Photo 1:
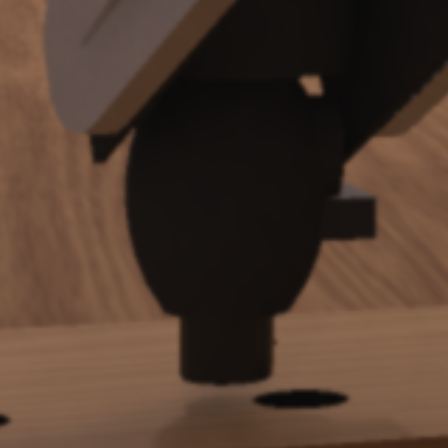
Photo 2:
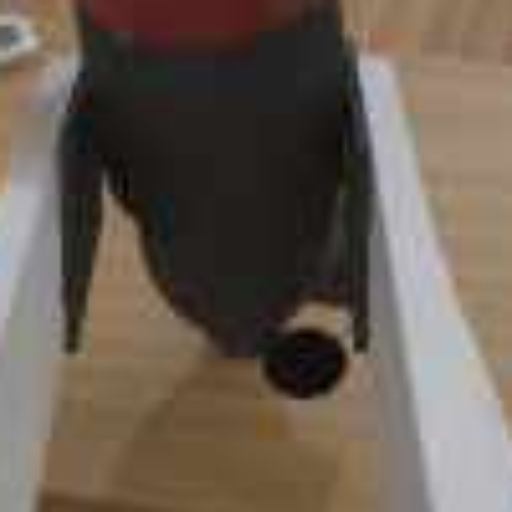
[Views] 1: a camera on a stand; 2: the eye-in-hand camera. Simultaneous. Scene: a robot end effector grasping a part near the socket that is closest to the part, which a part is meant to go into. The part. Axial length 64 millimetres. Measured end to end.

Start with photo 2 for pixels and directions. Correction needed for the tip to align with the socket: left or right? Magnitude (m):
Right, 0.0051 m
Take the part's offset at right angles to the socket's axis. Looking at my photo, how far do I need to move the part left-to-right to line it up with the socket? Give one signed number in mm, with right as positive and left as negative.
+5.1 mm
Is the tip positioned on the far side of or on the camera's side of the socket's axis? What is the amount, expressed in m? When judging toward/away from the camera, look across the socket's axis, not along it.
Far side, 0.0031 m
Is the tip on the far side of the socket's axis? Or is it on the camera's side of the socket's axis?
Far side
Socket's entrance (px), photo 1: (301, 399)
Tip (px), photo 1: (226, 376)
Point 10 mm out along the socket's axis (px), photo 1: (302, 276)
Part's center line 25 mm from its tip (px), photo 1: (229, 68)
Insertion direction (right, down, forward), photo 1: [-0.02, 1.00, 0.06]
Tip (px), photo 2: (244, 327)
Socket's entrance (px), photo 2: (305, 362)
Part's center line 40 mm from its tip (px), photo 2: (210, 24)
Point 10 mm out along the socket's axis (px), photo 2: (300, 298)
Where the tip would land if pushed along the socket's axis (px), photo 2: (246, 339)
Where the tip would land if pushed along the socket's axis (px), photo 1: (226, 399)
